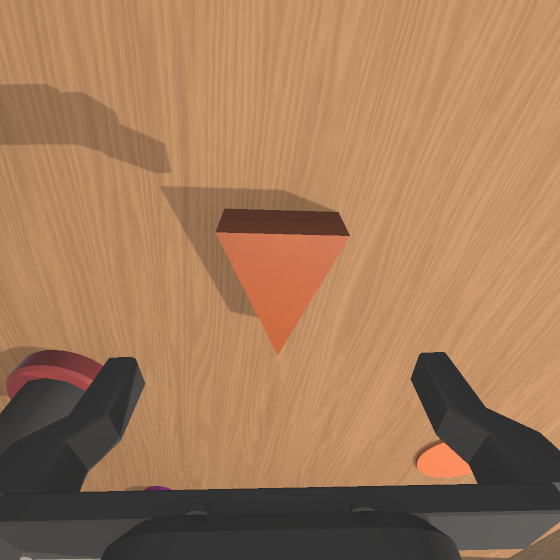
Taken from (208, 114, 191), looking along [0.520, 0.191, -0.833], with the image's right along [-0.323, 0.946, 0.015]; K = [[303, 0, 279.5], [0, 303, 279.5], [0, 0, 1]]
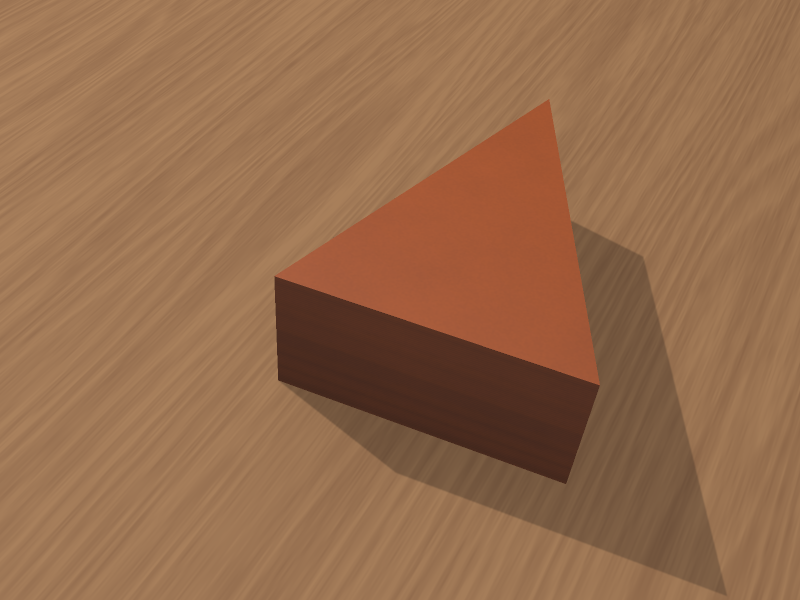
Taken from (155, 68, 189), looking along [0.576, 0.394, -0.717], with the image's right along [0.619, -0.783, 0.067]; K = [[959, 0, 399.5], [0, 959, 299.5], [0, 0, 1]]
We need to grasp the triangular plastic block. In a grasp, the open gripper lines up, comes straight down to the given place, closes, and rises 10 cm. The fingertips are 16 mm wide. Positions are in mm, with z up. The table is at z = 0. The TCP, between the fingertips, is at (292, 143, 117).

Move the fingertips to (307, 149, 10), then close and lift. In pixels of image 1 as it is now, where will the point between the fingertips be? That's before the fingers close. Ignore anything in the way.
(277, 261)

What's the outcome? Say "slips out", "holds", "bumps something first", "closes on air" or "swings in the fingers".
holds

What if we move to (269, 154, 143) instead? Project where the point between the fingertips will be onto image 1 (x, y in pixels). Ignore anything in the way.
(348, 399)

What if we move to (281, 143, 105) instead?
(287, 325)
